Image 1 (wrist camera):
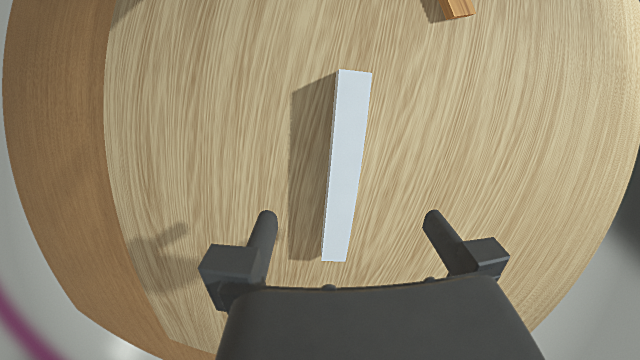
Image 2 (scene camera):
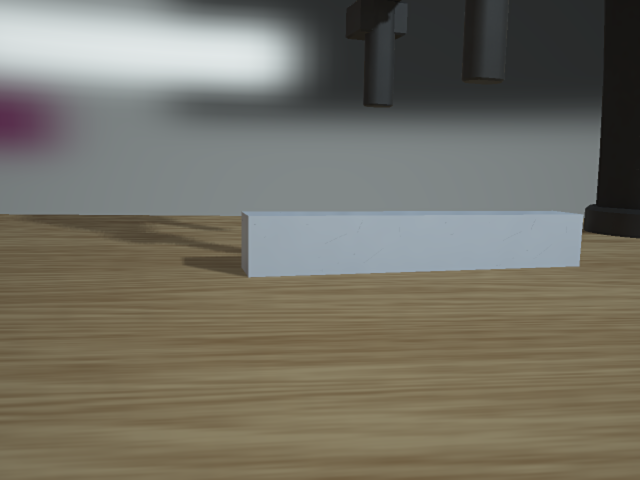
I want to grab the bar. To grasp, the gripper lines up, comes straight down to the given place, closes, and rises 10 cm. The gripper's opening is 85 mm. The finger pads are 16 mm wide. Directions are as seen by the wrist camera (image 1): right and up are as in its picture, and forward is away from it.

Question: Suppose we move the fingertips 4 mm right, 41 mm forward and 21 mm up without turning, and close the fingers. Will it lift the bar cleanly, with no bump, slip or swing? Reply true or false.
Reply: false

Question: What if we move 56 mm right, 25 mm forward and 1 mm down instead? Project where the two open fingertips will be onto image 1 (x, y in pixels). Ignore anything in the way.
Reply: (369, 216) and (471, 212)

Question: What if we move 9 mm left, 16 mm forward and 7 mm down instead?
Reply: (269, 227) and (400, 227)

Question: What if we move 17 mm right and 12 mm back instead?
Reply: (306, 226) and (456, 222)

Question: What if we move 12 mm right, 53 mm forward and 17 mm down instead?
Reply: (305, 231) and (408, 229)

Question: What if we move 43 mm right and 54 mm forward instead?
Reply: (345, 209) and (440, 207)

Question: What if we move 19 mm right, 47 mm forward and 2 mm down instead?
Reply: (314, 213) and (419, 212)

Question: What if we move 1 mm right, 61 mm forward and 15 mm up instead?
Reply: (292, 190) and (394, 191)
